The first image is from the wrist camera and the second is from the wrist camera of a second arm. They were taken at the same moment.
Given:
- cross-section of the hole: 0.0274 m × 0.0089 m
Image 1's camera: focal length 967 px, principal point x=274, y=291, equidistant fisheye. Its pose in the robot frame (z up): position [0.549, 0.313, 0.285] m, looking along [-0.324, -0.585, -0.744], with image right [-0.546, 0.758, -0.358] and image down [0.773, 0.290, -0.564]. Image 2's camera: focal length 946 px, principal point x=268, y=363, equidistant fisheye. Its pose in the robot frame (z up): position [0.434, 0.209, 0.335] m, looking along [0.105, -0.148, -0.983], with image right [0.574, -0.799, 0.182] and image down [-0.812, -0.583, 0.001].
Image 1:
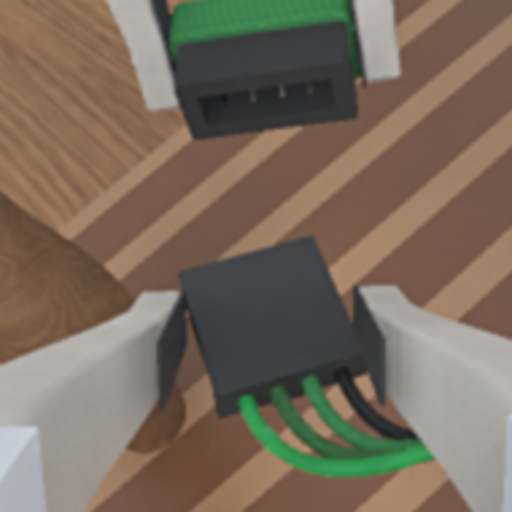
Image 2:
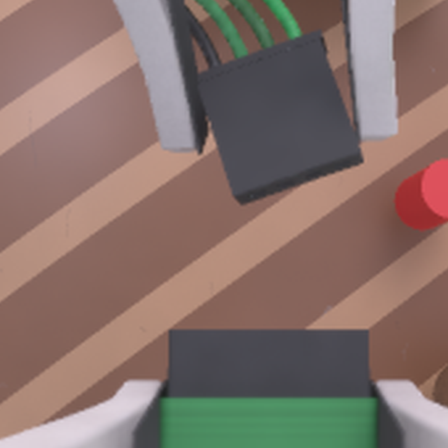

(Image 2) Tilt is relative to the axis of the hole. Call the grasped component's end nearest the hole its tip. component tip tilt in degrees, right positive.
17
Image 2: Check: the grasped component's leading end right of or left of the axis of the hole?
Right
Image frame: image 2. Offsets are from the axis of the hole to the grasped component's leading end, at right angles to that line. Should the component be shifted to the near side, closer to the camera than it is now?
Yes
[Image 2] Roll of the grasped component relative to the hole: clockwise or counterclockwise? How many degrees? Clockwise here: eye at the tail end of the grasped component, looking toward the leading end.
Clockwise, 10°
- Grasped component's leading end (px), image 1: x=246, y=264
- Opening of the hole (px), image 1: x=267, y=102
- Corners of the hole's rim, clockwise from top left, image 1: x=197, y=97, x=330, y=78, x=336, y=108, x=207, y=125
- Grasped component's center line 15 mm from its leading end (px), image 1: x=270, y=327
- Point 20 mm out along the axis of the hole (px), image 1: x=268, y=179
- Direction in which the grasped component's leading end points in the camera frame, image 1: [-0.31, -0.78, 0.54]
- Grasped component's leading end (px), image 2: x=300, y=179
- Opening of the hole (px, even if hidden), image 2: x=268, y=335
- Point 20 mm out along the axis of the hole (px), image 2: x=268, y=230
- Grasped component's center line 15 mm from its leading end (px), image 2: x=277, y=113
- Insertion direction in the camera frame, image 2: [0.00, 1.00, -0.10]
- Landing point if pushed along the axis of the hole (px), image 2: x=301, y=341
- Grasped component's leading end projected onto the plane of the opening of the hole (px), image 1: x=246, y=135
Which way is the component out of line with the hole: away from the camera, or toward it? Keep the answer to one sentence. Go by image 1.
It is out of line away from the camera.
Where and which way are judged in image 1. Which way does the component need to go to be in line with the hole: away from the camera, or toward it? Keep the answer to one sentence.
It needs to go toward the camera.
